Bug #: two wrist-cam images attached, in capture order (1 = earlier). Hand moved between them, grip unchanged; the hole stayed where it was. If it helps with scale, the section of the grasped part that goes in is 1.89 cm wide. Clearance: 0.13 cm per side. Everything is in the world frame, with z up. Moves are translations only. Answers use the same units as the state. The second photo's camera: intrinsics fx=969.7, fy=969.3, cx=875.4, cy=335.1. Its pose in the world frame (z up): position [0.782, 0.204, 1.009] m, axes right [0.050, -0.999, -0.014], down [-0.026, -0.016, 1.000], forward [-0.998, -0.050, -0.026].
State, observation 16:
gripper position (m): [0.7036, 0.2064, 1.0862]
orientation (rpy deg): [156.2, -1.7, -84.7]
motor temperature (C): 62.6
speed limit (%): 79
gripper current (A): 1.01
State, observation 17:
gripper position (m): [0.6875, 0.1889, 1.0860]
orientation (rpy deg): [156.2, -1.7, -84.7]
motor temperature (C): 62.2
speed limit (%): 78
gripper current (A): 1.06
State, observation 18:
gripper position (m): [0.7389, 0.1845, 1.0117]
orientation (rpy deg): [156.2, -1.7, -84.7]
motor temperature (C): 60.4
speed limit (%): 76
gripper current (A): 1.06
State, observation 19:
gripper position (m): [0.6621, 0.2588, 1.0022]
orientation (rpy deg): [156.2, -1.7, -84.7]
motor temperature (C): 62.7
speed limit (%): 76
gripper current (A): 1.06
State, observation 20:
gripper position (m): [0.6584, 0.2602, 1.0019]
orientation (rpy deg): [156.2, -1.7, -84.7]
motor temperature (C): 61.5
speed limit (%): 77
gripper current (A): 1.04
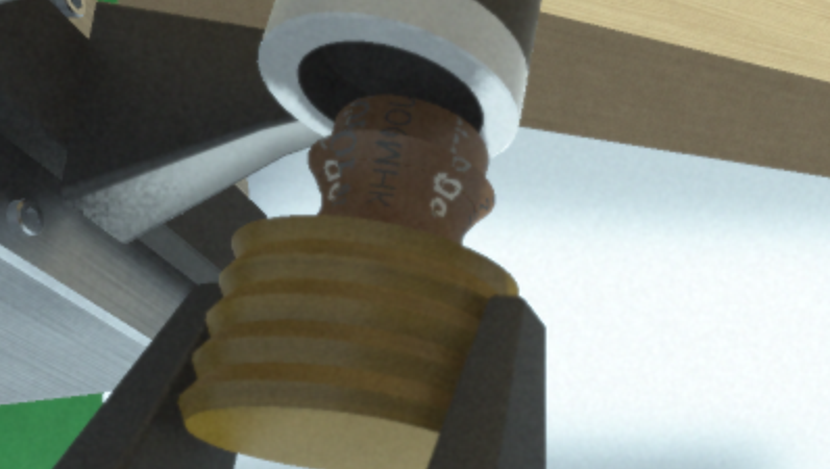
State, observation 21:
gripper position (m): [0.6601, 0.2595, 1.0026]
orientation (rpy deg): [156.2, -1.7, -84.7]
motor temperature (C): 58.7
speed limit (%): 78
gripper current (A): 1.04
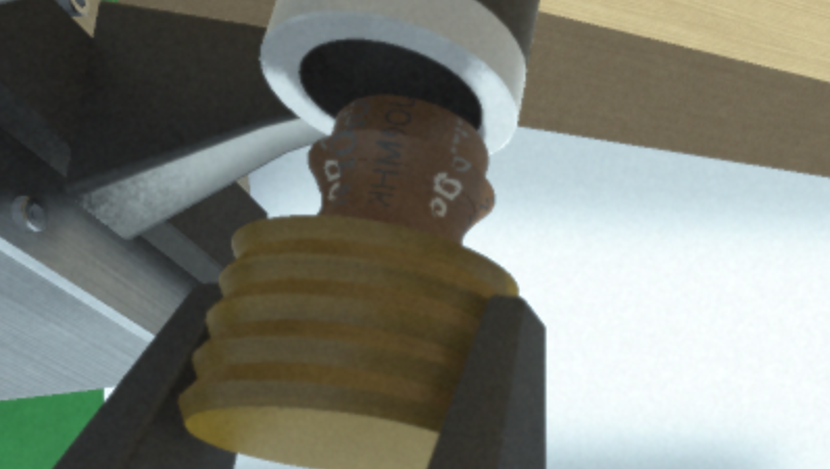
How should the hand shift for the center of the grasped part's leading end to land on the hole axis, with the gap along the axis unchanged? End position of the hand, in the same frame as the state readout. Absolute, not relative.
[0.6660, 0.2602, 1.0000]
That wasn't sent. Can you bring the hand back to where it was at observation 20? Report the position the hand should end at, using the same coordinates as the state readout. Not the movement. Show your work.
Now at [0.6601, 0.2595, 1.0026]
Move by [-0.0017, 0.0007, -0.0007]
x: 0.6601 - 0.0017 = 0.6584
y: 0.2595 + 0.0007 = 0.2602
z: 1.0026 - 0.0007 = 1.0019
=> [0.6584, 0.2602, 1.0019]
